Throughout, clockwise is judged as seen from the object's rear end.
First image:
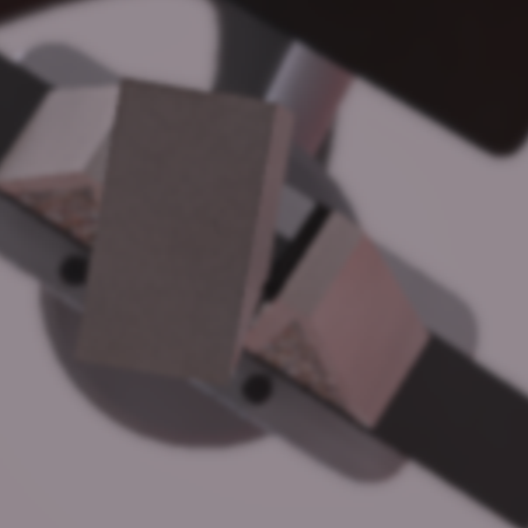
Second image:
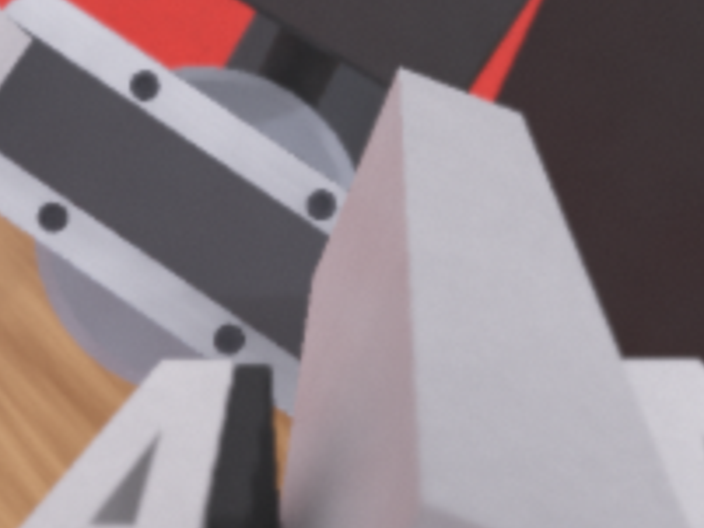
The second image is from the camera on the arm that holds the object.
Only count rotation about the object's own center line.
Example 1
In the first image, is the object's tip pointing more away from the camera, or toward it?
toward

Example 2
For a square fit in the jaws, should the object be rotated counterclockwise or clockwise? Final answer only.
counterclockwise
